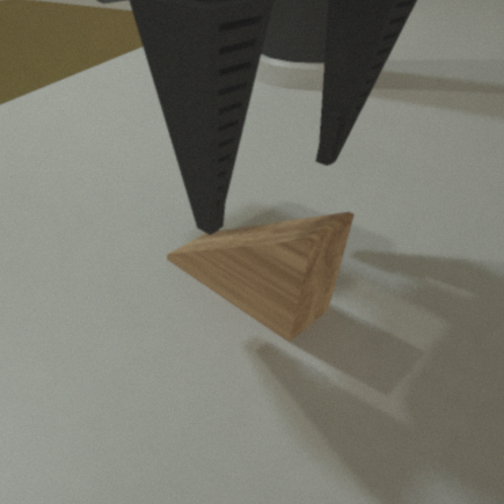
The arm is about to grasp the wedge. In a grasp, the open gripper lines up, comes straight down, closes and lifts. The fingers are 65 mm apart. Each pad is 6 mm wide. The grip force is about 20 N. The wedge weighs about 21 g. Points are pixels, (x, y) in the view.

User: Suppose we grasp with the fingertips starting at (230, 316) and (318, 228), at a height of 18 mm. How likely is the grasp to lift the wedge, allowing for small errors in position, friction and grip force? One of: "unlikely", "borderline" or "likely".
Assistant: likely
